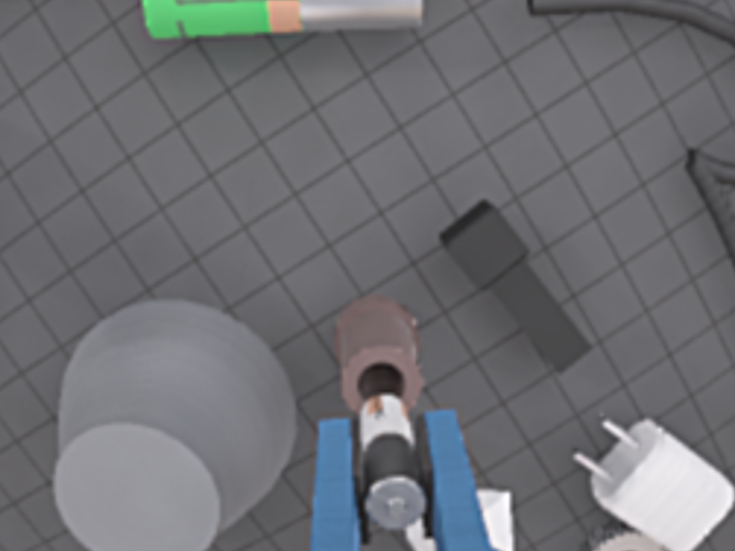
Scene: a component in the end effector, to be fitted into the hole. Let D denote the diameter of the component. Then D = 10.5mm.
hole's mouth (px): (381, 384)
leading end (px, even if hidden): (383, 416)
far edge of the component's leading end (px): (386, 436)
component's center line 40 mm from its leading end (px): (394, 495)
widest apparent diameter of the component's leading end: 44 px
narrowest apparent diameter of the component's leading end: 40 px
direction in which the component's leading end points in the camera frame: [-0.03, -0.11, 0.99]
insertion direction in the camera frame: [-0.03, -0.16, 0.99]
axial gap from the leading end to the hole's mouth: 11 mm
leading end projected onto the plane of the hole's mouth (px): (381, 397)

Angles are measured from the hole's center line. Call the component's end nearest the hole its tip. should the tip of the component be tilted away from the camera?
no

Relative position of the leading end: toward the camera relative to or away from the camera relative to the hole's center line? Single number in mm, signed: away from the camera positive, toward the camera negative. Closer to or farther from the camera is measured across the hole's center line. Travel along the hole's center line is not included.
3

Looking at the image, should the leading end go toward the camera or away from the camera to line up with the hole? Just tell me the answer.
toward

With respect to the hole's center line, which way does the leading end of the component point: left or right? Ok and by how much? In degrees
left, 1°
